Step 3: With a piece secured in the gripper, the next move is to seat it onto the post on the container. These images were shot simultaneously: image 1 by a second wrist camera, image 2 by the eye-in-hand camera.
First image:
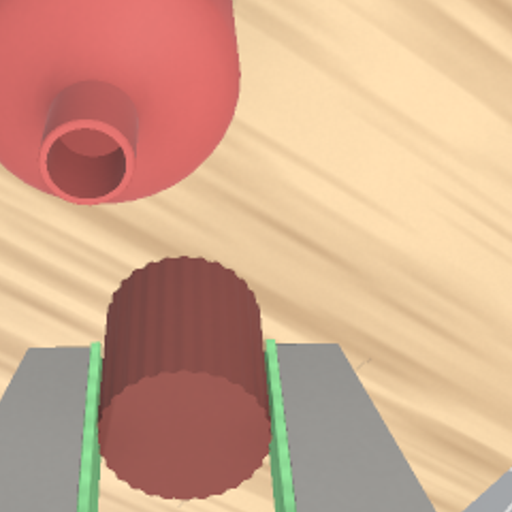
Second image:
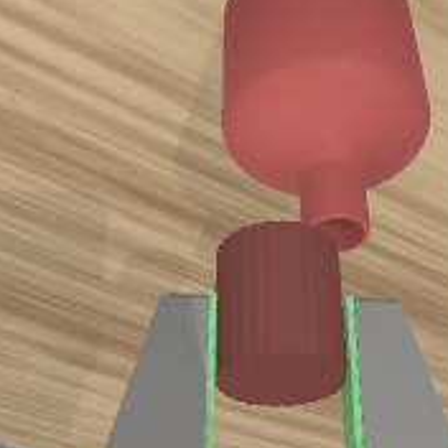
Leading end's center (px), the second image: (277, 255)
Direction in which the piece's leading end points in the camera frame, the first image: [-0.05, -0.60, 0.79]
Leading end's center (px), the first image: (183, 320)
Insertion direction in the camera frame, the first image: [-0.05, -0.61, 0.79]
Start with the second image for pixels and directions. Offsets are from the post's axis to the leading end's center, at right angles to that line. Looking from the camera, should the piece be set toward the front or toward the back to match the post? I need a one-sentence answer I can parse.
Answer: It should be set toward the back.
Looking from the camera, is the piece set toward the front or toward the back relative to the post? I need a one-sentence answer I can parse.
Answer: It is set toward the front.
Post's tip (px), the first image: (86, 164)
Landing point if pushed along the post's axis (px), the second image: (275, 184)
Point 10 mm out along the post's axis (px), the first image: (79, 211)
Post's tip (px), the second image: (336, 235)
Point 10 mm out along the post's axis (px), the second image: (340, 291)
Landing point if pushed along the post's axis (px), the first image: (183, 257)
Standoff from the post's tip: 12.0 mm
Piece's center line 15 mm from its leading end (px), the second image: (280, 356)
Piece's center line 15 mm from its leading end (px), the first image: (184, 415)
